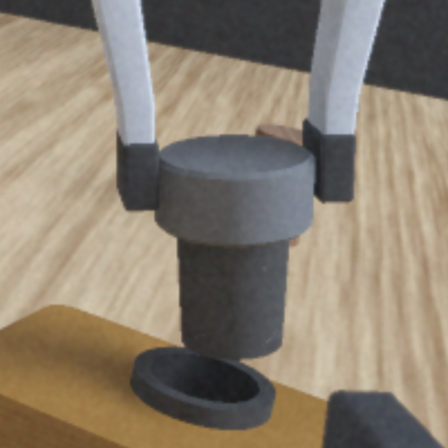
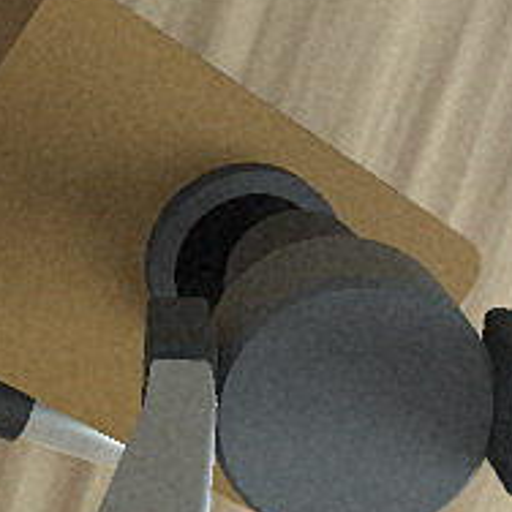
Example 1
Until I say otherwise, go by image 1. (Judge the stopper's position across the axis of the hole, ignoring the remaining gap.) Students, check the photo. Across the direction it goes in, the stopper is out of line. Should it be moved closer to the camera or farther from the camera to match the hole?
Closer
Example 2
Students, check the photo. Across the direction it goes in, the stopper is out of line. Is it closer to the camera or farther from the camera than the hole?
Farther
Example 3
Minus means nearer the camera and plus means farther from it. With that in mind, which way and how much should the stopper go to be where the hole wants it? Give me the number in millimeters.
-2.4 mm
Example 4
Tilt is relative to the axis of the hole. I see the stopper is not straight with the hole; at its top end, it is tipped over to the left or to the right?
It is tipped to the left.
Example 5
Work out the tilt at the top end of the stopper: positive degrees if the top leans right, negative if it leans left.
-11°
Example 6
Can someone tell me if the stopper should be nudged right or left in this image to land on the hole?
It should be nudged left.
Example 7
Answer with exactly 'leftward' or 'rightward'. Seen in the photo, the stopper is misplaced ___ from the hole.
rightward
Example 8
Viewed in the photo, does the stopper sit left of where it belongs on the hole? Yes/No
No
